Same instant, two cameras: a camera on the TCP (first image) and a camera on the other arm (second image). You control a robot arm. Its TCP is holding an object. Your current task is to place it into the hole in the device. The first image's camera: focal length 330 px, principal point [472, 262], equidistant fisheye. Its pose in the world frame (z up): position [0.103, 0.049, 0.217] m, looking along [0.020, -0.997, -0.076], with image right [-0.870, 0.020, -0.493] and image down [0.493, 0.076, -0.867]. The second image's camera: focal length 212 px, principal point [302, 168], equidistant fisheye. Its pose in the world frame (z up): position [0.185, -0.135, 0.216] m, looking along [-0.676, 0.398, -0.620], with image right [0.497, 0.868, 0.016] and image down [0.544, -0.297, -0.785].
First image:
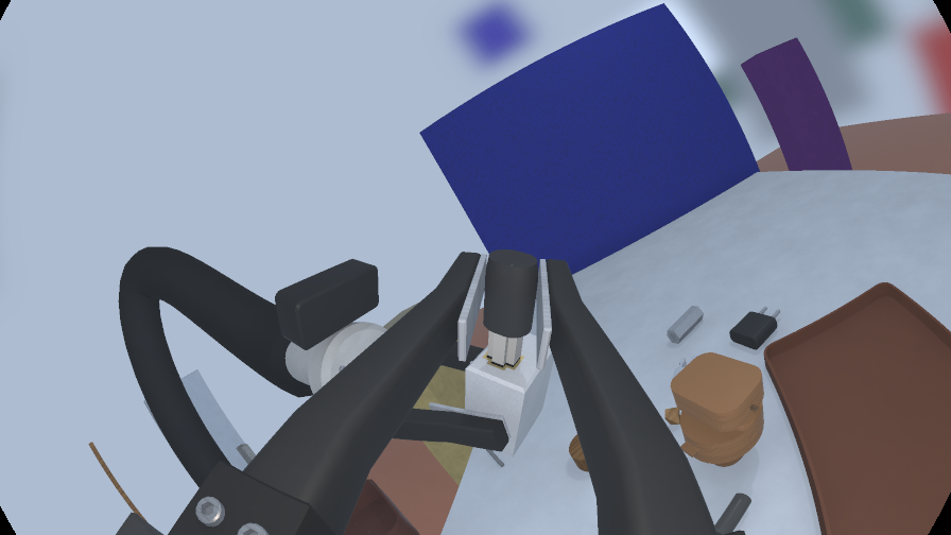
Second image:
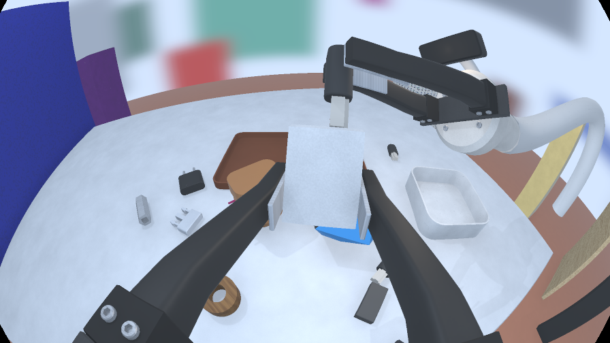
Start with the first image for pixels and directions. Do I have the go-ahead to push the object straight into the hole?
Yes. It's lined up and straight, so guide it straight in.
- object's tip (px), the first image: [504, 356]
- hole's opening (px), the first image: [503, 357]
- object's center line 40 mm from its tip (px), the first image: [512, 264]
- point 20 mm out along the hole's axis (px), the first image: [507, 316]
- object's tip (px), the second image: [336, 128]
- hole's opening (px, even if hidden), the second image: [336, 130]
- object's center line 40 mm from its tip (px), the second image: [339, 56]
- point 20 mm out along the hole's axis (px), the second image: [338, 91]
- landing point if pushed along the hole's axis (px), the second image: [336, 130]
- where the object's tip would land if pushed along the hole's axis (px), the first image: [504, 357]
